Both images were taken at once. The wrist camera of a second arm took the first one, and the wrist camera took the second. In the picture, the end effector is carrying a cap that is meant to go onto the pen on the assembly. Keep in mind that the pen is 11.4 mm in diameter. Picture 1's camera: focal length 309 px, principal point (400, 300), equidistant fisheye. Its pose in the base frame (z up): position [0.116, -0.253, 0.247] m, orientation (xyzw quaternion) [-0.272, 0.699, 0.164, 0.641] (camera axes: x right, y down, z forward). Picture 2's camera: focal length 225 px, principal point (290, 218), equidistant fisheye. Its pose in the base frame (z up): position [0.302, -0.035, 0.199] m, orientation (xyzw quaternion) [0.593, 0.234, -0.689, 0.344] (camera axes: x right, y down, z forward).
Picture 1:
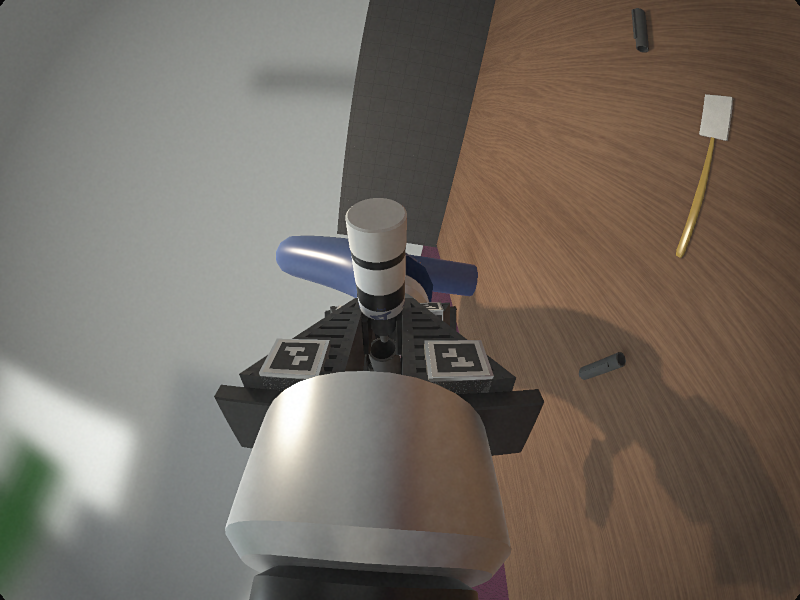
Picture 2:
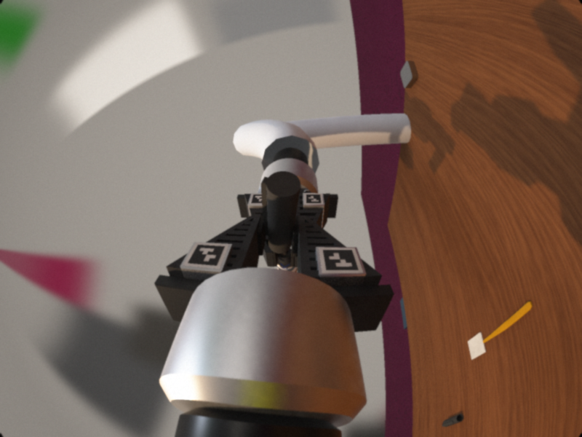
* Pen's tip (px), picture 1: (384, 339)
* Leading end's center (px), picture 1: (382, 348)
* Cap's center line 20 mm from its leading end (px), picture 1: (388, 370)
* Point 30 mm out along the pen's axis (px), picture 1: (386, 369)
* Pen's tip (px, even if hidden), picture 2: (283, 246)
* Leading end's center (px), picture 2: (280, 243)
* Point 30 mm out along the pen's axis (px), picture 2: (280, 228)
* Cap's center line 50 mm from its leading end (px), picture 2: (282, 193)
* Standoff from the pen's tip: 11.7 mm
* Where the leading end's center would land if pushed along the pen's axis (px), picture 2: (281, 249)
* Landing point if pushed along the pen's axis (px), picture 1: (381, 335)
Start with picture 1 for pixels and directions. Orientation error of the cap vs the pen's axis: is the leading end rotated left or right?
Left
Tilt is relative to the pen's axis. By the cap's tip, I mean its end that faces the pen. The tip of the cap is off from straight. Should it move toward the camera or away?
toward
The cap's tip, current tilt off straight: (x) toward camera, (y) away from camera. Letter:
y
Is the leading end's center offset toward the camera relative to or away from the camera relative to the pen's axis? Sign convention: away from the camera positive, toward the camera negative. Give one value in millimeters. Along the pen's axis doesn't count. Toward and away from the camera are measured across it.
+2.1
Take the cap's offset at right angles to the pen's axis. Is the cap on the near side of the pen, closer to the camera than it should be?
No
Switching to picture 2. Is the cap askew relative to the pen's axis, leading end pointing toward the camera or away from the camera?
Toward
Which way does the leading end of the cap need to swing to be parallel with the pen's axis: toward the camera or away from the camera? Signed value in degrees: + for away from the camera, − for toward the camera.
+4
